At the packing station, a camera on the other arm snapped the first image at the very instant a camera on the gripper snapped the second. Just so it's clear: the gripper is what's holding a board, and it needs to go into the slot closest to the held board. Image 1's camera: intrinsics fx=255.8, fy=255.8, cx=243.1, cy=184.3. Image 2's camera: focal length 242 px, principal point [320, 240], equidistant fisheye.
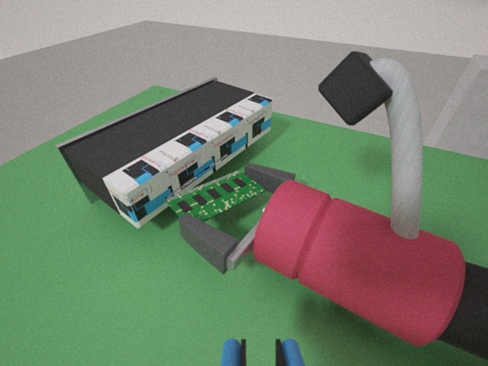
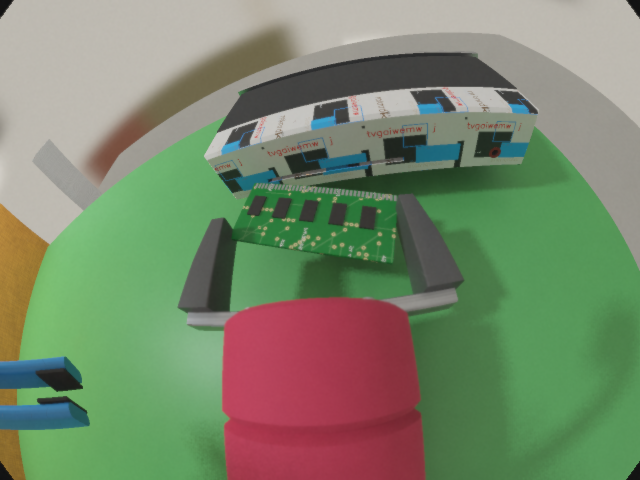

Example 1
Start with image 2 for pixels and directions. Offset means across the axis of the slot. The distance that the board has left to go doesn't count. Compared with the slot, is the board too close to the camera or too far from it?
Too far

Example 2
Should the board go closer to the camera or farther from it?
Closer

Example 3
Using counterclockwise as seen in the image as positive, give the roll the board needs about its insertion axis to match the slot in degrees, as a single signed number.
9

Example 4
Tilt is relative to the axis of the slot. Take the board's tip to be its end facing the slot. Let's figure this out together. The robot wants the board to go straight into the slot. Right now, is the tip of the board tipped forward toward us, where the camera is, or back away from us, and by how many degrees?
Forward toward us, 3 degrees.

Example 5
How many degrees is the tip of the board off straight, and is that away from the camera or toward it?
3°, toward the camera

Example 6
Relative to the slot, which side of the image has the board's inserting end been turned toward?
Right

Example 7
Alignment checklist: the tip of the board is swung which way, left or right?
right
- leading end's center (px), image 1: [205, 183]
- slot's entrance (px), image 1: [199, 174]
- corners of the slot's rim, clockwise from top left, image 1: [166, 196], [226, 153], [226, 155], [166, 198]
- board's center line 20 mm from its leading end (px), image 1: [219, 196]
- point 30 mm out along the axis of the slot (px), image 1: [224, 188]
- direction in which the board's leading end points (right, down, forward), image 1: [-0.66, -0.51, 0.55]
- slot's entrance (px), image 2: [332, 168]
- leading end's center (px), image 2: [321, 188]
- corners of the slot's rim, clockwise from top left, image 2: [268, 179], [401, 157], [401, 160], [269, 182]
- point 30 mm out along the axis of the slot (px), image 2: [331, 211]
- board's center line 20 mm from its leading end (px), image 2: [312, 219]
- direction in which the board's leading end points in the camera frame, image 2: [0.22, -0.86, 0.47]
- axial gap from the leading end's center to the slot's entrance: 13 mm
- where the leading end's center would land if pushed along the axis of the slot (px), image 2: [322, 170]
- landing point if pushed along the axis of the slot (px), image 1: [195, 177]
